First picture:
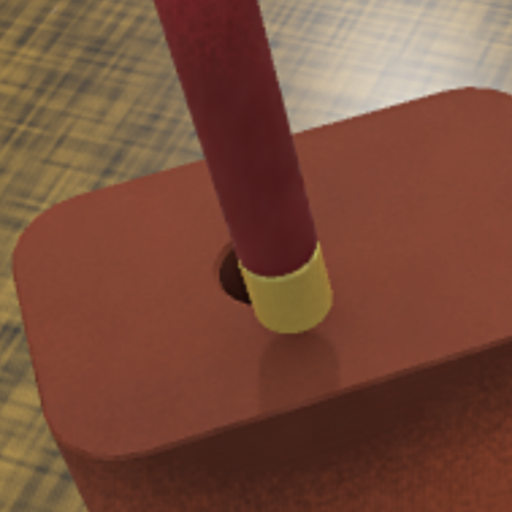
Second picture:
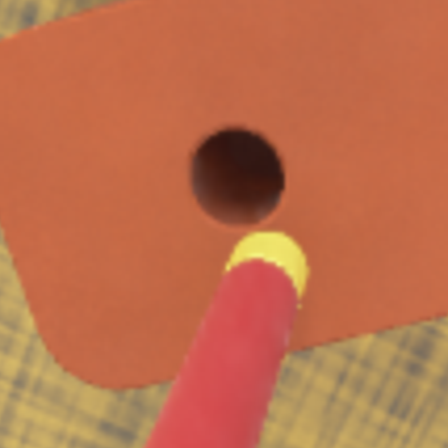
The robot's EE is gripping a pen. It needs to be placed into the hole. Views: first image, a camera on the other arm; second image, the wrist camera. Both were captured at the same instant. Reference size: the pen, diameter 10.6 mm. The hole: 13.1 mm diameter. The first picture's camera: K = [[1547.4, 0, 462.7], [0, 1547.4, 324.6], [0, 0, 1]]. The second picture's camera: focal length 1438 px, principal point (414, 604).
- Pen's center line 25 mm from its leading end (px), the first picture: (260, 186)
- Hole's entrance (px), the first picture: (264, 266)
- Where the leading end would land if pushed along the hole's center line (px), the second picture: (272, 261)
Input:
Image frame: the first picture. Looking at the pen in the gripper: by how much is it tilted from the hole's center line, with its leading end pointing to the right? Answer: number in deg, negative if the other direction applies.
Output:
2
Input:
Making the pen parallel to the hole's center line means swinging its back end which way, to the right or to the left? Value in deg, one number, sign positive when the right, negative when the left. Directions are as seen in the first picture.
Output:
2
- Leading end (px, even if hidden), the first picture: (294, 305)
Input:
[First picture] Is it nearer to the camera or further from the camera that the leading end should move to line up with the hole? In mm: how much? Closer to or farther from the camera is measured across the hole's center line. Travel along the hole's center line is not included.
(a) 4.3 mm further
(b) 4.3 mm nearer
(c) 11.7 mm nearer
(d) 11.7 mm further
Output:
d
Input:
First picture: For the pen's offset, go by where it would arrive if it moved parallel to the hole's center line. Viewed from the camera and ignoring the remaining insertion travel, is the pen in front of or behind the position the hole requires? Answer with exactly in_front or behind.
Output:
in_front
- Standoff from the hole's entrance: 3.9 mm
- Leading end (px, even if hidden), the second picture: (269, 267)
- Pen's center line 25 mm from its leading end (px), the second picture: (247, 327)
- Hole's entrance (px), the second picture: (236, 179)
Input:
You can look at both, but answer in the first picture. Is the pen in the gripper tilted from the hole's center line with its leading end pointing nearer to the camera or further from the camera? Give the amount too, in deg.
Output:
Further, 4°
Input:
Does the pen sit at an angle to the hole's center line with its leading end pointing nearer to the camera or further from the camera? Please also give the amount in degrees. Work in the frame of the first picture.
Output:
Further, 4°
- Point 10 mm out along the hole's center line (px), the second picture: (228, 192)
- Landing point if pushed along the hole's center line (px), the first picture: (298, 323)
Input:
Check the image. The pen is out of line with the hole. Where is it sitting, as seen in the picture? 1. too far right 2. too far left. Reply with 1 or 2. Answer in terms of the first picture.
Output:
1
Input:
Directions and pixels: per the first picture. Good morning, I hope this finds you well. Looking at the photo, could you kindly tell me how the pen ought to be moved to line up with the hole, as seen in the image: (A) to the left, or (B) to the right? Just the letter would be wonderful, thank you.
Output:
A
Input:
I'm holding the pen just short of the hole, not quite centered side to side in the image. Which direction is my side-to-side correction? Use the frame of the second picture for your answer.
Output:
Leftward.
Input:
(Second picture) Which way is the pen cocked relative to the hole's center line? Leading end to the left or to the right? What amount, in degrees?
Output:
Right, 1°
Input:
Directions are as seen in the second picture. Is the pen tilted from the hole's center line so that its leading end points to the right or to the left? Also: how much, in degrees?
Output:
Right, 1°
